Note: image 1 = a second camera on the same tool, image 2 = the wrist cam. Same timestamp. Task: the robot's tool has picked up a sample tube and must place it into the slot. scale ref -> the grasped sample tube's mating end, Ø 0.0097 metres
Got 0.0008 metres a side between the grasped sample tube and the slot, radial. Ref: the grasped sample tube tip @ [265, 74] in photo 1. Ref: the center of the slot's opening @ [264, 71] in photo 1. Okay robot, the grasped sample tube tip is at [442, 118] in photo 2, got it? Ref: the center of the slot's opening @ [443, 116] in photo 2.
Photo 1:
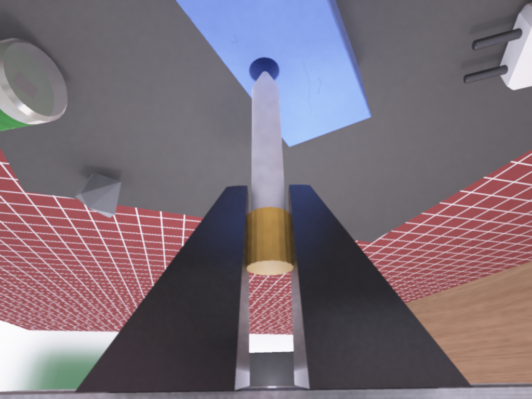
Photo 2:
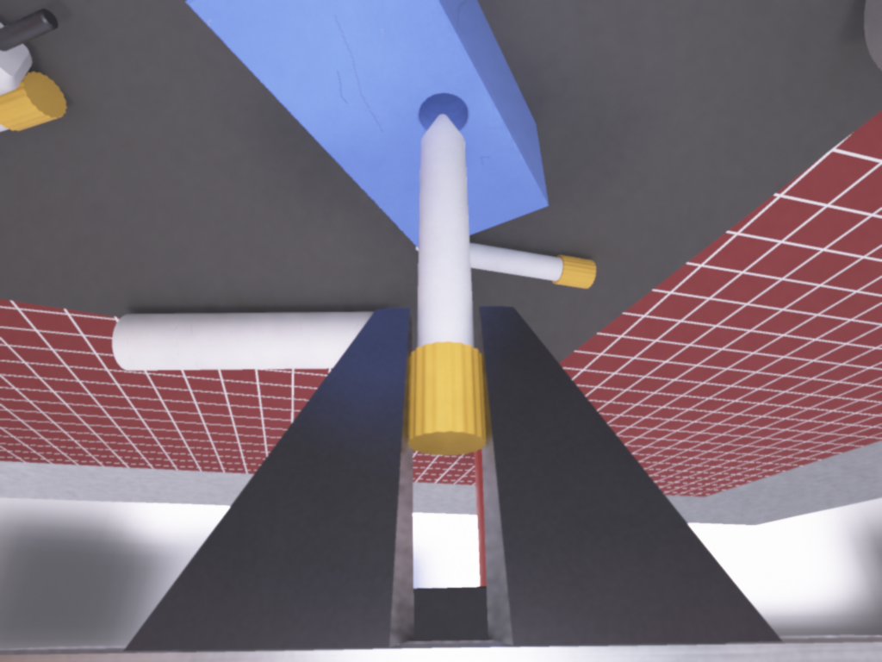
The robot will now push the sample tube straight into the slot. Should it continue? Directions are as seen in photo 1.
Yes. It's lined up and straight, so slide it straight in.
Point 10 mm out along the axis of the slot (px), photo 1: [264, 89]
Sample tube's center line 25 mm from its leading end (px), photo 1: [266, 122]
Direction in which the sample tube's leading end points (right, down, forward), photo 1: [-0.02, -0.86, 0.51]
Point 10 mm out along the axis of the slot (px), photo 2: [444, 146]
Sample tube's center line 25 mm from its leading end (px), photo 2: [443, 200]
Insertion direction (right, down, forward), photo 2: [-0.01, -0.87, 0.50]
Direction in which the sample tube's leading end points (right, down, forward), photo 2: [-0.01, -0.87, 0.50]
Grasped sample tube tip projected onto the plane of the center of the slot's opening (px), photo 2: [442, 115]
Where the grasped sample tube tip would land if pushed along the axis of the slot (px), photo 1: [264, 71]
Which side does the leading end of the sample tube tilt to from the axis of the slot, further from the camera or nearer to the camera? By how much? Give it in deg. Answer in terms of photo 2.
0°
